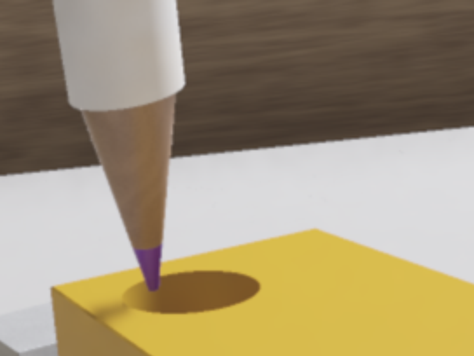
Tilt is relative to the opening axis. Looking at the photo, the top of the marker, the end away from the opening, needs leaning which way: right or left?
right

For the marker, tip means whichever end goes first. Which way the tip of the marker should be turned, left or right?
It should be turned to the left.

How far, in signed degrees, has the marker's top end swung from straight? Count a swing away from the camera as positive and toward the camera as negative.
-8°

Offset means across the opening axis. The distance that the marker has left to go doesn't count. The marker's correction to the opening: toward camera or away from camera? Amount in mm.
Away from camera, 2 mm.

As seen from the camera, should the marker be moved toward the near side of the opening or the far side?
far

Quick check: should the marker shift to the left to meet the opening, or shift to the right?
It should shift to the right.

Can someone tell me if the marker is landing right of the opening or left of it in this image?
It's landing left of it.

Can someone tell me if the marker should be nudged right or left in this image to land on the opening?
It should be nudged right.
